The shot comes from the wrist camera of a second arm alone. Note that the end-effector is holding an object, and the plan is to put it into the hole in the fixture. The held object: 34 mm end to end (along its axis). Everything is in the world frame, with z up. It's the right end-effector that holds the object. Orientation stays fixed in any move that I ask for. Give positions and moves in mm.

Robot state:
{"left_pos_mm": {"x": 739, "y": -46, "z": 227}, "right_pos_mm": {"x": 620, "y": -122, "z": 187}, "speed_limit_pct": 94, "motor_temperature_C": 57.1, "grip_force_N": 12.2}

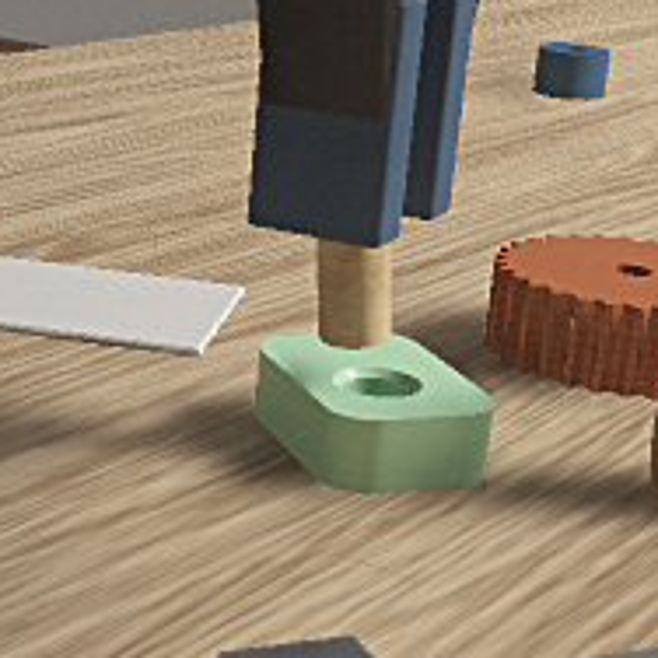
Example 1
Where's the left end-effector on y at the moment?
-46
